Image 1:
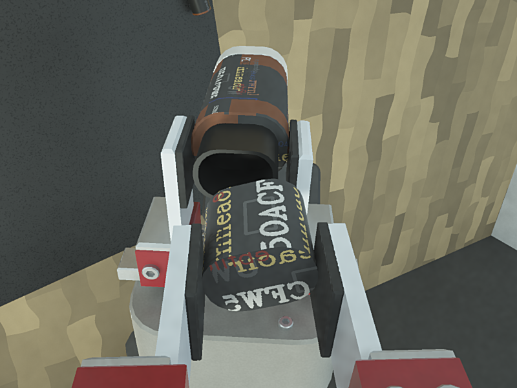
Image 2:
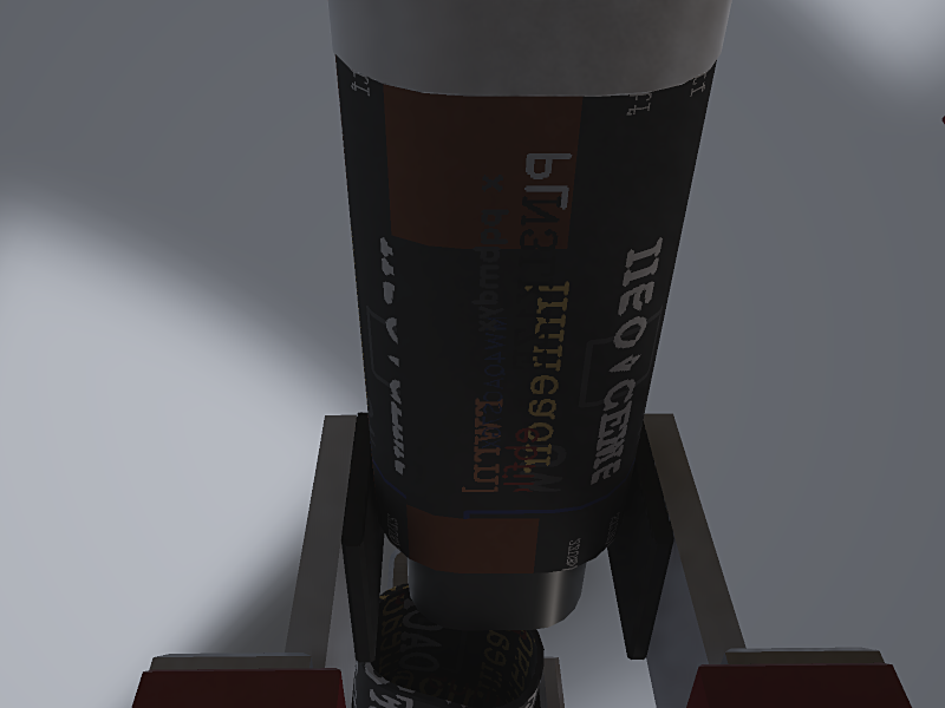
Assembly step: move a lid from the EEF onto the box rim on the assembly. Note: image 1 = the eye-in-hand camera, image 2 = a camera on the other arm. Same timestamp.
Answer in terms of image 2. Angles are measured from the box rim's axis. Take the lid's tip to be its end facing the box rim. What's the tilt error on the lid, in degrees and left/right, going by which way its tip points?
5° right
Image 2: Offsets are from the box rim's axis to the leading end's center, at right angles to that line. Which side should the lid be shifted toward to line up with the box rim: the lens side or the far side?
the far side
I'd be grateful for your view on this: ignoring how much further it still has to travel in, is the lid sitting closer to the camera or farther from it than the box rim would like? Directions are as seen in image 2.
closer
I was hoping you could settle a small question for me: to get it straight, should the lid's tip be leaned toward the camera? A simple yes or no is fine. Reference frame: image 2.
Yes
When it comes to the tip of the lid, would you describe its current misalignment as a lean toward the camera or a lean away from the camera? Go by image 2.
Away
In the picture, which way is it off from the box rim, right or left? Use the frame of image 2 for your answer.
left
